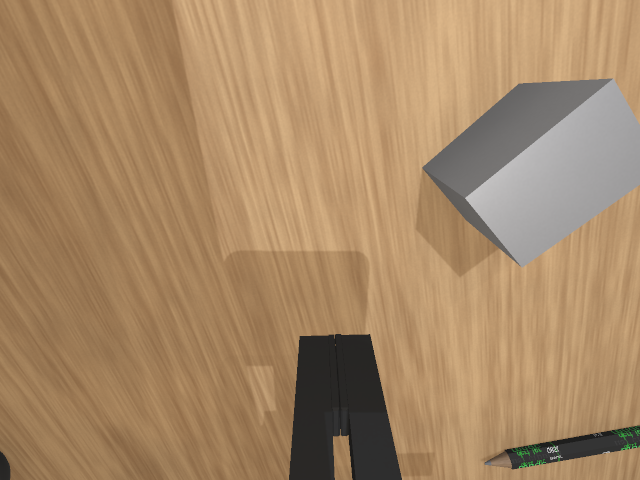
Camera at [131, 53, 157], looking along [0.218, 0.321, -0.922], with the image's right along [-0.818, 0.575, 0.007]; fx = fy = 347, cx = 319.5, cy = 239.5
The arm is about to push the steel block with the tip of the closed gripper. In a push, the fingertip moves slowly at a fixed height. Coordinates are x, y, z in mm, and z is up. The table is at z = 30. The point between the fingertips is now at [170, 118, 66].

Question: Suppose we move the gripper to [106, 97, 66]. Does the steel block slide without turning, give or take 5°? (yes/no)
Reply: no

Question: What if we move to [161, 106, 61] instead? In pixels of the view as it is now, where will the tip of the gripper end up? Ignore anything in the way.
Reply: [337, 297]

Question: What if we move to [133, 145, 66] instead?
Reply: [474, 347]

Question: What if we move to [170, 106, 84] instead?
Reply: [313, 360]
